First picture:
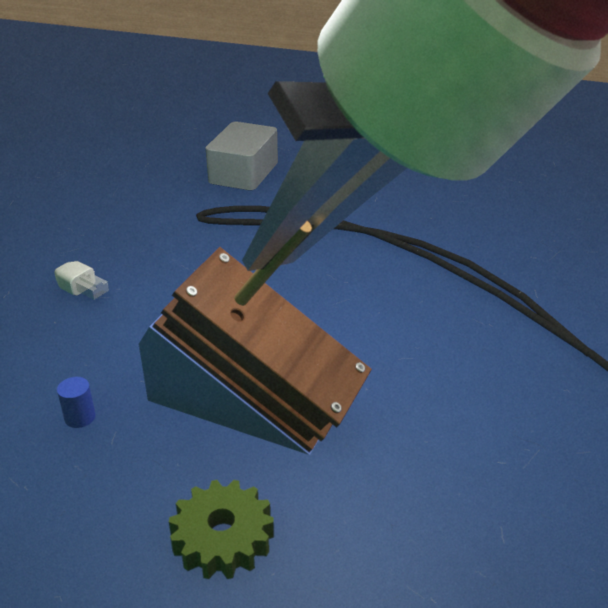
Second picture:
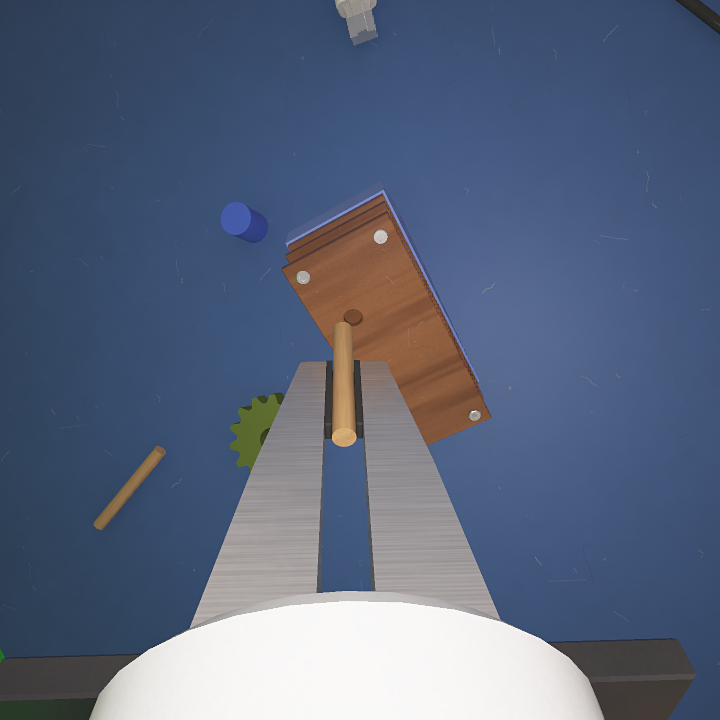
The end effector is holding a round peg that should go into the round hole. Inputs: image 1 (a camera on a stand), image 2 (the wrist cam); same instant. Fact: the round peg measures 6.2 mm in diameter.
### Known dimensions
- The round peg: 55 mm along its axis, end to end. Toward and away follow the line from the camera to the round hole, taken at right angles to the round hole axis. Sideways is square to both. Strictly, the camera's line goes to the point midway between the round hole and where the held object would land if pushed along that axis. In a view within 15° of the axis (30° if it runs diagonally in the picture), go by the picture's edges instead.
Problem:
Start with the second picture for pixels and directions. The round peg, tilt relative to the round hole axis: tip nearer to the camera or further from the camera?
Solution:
Nearer
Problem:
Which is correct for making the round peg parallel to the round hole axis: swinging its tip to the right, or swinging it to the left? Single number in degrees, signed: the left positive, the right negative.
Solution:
0
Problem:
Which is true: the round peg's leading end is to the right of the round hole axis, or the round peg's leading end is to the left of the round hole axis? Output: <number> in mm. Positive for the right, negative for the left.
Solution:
-4
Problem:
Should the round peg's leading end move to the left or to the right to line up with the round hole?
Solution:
Right
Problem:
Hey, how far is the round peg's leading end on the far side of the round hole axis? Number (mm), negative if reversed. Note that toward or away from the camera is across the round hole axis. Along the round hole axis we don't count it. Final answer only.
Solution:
-1
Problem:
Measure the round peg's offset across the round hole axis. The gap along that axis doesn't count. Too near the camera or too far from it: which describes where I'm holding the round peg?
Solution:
Too near the camera.
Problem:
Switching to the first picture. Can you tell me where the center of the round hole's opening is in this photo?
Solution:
(237, 314)
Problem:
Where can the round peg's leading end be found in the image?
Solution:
(240, 299)
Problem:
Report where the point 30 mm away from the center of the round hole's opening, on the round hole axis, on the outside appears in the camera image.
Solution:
(267, 275)
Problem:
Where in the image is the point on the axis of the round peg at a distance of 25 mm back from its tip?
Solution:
(268, 267)
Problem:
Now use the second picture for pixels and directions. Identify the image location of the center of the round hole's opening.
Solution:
(353, 318)
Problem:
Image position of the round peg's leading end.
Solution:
(342, 329)
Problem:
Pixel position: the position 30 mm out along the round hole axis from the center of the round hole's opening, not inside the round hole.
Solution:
(354, 360)
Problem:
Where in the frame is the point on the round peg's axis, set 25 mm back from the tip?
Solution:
(343, 371)
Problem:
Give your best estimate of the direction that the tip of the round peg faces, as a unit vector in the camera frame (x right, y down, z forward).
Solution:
[-0.03, -0.54, 0.84]
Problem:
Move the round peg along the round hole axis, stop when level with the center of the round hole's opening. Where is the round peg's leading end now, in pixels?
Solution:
(342, 315)
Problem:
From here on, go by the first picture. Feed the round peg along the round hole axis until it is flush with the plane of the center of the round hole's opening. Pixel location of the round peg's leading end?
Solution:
(230, 313)
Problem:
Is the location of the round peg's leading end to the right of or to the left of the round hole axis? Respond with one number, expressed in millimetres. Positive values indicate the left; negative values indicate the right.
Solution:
3
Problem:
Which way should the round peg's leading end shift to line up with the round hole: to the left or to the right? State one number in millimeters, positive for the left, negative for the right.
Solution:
-3
